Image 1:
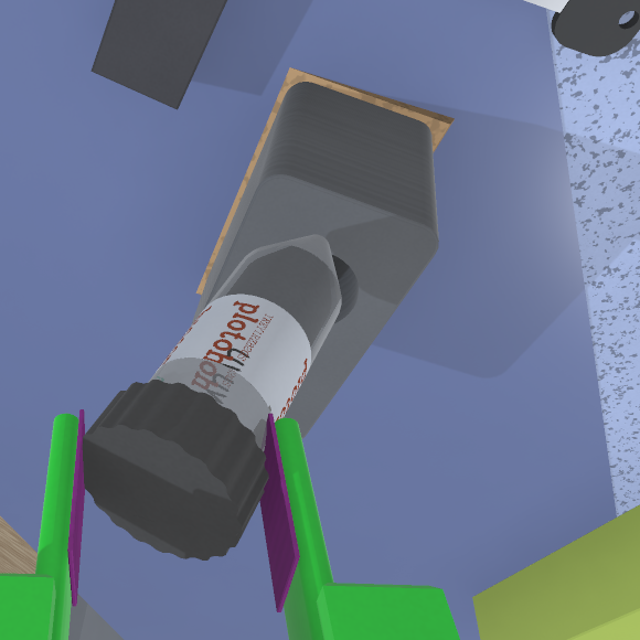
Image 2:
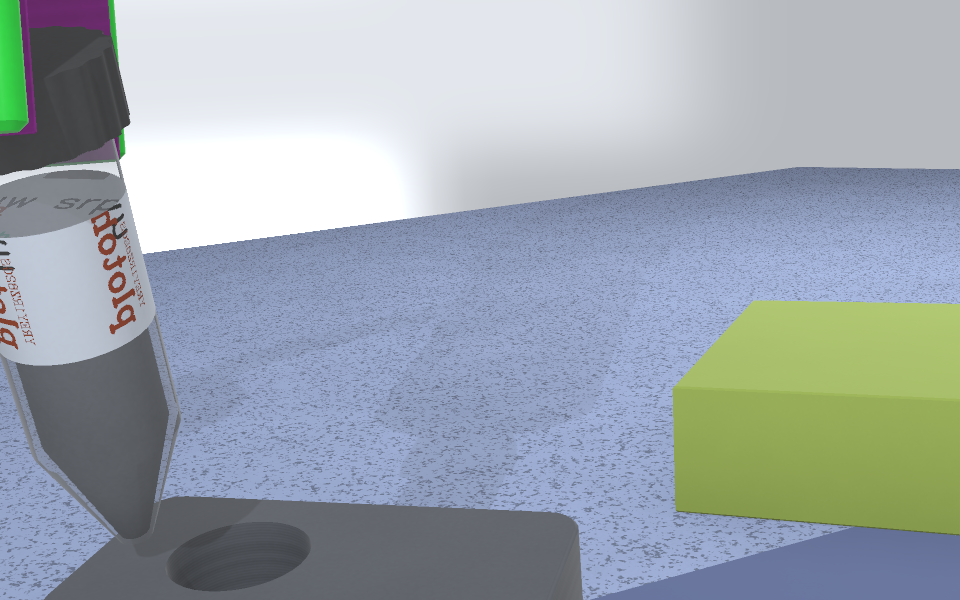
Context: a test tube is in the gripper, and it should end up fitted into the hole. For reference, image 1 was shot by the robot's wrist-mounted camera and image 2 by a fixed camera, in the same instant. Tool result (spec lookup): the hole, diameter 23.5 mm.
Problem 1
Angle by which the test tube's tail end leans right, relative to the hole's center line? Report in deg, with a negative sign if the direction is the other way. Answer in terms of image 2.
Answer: -4

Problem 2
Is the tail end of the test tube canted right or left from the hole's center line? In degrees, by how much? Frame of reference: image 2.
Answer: 4° left

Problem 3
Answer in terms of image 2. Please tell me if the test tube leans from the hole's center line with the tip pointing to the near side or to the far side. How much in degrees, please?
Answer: 12° to the far side

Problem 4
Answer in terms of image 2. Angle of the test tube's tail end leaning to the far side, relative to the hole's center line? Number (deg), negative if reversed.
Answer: -12

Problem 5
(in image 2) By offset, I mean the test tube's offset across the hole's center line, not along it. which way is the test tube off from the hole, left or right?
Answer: left

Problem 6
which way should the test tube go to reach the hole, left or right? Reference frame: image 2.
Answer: right
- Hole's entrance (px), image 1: (307, 291)
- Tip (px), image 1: (316, 245)
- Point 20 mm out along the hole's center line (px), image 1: (299, 342)
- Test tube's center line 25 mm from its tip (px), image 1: (277, 305)
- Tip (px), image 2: (135, 533)
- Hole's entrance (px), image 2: (239, 554)
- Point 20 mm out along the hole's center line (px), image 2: (222, 441)
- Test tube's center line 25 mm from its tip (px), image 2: (99, 405)
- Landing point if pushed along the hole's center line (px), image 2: (140, 562)
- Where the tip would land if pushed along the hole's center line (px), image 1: (318, 233)
